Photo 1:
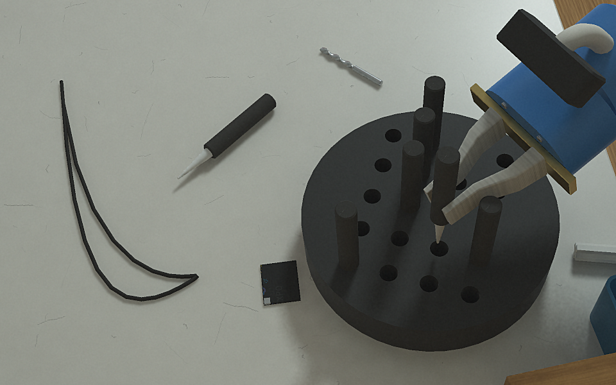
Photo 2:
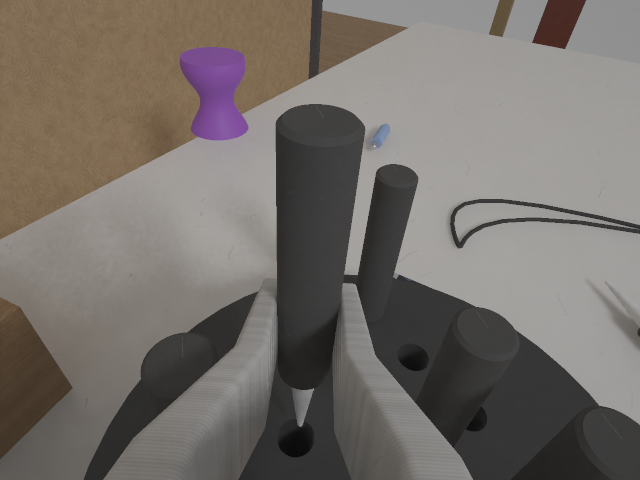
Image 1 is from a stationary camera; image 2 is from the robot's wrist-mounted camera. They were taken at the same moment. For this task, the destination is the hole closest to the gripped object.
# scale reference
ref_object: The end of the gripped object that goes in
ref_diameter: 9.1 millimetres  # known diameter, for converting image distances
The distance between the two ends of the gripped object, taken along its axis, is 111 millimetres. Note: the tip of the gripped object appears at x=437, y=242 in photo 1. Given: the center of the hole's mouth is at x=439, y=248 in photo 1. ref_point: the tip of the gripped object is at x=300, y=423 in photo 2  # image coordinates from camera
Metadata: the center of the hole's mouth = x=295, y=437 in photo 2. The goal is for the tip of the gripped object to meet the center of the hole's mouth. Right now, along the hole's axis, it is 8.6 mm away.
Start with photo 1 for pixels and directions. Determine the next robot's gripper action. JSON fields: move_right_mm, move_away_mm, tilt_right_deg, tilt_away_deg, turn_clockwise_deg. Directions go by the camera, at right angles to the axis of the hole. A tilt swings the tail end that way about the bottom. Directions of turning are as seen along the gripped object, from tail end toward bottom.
{"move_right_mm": 1.5, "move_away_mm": -0.2, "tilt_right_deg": 0, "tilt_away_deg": 0, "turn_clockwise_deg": 0}
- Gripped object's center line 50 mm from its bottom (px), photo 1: x=442, y=206
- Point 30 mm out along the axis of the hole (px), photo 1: x=441, y=228
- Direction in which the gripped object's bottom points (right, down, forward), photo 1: [0.07, 0.54, 0.84]
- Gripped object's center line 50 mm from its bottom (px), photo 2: x=306, y=337
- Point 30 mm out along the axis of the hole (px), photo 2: x=298, y=395
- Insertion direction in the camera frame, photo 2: [-0.06, 0.76, 0.65]
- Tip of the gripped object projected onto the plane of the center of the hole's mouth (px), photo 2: x=299, y=434
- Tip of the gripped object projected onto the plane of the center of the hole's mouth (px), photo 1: x=437, y=248
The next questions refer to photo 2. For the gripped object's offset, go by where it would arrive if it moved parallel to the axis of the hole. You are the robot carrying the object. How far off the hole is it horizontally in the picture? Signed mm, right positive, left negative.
+1.2 mm
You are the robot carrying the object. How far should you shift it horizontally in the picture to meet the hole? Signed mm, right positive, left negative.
-1.2 mm
